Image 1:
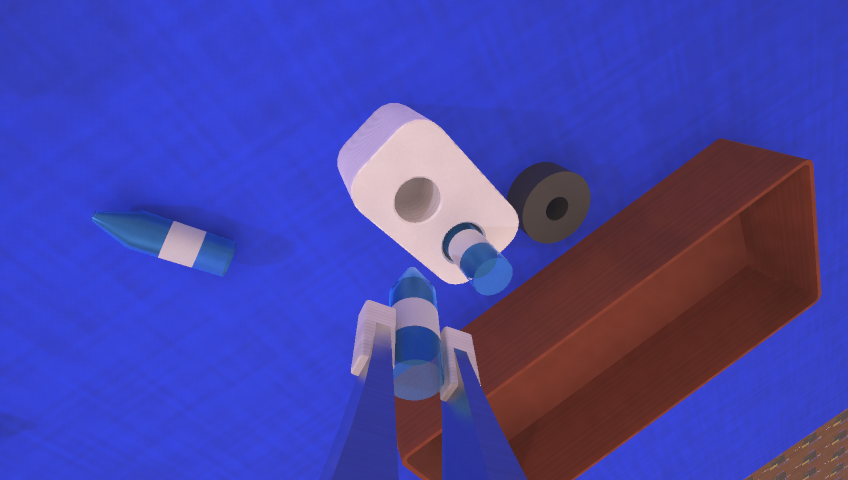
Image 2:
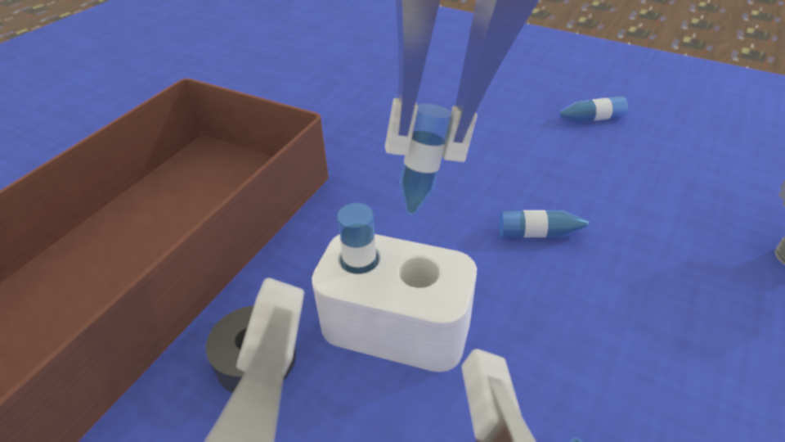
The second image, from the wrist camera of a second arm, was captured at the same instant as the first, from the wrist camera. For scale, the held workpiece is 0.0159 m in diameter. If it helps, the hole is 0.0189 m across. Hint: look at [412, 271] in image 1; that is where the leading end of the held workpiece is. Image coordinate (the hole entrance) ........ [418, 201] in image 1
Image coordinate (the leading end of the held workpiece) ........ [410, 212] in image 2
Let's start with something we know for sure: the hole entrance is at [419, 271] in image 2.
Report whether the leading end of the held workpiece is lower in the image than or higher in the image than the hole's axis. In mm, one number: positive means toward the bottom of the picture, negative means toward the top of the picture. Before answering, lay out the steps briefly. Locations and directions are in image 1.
Tip at [412, 271], hole at [418, 201]
Gap along the axis ≈ 17.2 mm
Pushed straight in, it lands at [400, 250]
Its miss has a component of 46.6 px toward the bottom of the picture
Scale that way ≈ 2.29 px/mm
Offset = 46.6 / 2.29 = 20.3 mm
Answer: +20.3

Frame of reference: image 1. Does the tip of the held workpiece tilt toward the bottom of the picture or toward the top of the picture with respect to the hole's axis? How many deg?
up, 5 deg

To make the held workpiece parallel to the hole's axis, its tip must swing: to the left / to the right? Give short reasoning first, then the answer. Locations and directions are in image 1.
Tip at [412, 271]
50 mm back along its center line: [414, 378]
If it were straight, that would be at [464, 362]
The difference has a component of 47.8 px to the left
At about 3.59 px/mm, that's 47.8 / 3.59 = 13.3 mm
Its tail end leans asin(13.3 / 50) = 15° that way, so its tip points to the right
Answer: left
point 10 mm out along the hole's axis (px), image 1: [426, 210]
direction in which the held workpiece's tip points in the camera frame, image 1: [-0.03, -0.51, 0.86]
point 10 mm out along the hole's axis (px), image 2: [419, 256]
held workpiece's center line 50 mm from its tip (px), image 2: [433, 111]
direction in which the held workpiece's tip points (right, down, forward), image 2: [-0.17, 0.84, 0.51]
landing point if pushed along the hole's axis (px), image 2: [410, 238]
